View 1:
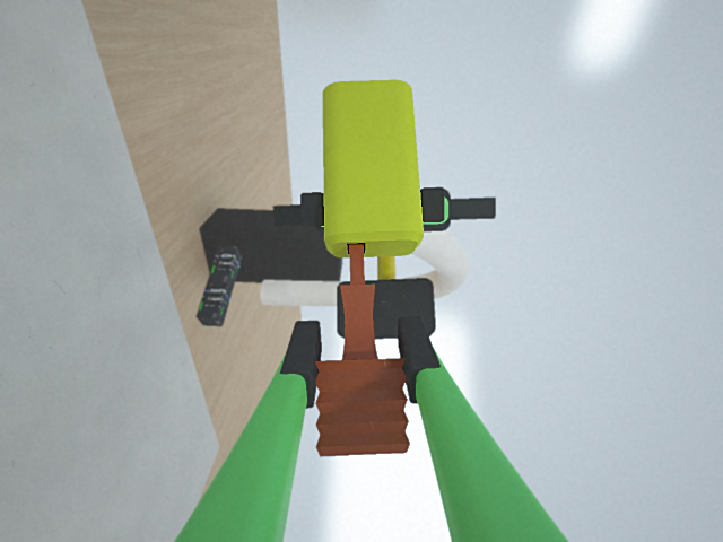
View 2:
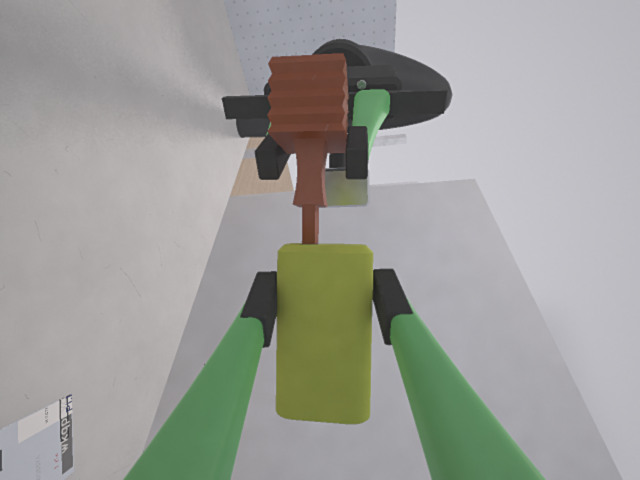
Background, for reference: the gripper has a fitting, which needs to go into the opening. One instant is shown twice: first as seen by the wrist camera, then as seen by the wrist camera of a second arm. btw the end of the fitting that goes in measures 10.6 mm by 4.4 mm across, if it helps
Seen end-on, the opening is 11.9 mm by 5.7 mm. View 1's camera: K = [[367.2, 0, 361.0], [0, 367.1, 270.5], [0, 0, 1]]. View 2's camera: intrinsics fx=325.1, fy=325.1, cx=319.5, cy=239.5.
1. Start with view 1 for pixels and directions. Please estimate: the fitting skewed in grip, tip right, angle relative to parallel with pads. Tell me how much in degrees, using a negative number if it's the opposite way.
0.0
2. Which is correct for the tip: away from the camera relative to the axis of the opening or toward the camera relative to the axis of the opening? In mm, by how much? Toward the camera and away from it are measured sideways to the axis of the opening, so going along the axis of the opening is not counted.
0 mm
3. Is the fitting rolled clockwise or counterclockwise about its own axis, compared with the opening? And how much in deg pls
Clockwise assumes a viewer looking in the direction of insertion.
0.0 degrees
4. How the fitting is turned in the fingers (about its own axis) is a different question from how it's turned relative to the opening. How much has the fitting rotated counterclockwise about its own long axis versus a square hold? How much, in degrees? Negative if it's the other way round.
0.0
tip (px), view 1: (356, 249)
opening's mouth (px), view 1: (356, 248)
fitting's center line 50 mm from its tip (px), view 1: (362, 415)
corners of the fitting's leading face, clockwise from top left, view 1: (349, 244), (363, 244), (362, 253), (350, 253)
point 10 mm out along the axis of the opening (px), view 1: (357, 279)
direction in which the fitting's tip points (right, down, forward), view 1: [-0.04, -0.97, 0.23]
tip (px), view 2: (310, 243)
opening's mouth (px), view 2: (310, 243)
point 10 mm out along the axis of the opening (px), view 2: (310, 215)
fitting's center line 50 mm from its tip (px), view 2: (312, 97)
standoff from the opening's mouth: 0 mm
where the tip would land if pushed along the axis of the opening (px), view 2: (310, 243)
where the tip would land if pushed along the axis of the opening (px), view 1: (356, 248)
